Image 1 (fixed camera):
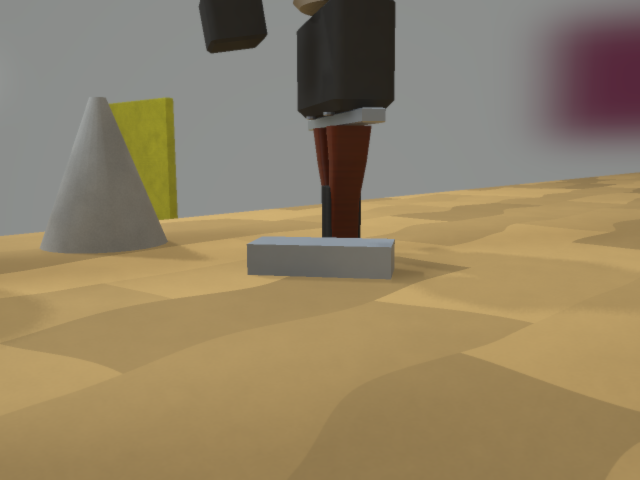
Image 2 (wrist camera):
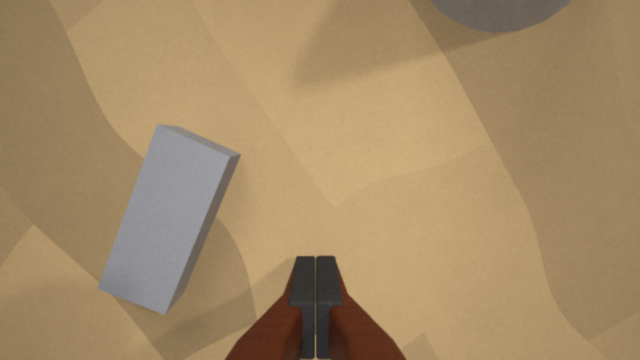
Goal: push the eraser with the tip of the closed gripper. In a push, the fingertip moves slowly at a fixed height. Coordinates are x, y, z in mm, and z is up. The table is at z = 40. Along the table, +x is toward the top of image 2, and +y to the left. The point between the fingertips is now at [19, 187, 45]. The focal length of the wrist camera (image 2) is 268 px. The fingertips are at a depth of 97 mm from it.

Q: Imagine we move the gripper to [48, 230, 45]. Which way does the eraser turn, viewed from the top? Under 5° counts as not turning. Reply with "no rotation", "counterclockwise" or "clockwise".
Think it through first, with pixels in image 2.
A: The push goes from [315, 276] to [189, 199].
In image 2, it goes mostly left.
The center of mass is at [171, 219].
The push's line passes above the center of mass.
Pushing left, above the center of mass, turns it counterclockwise.
Answer: counterclockwise
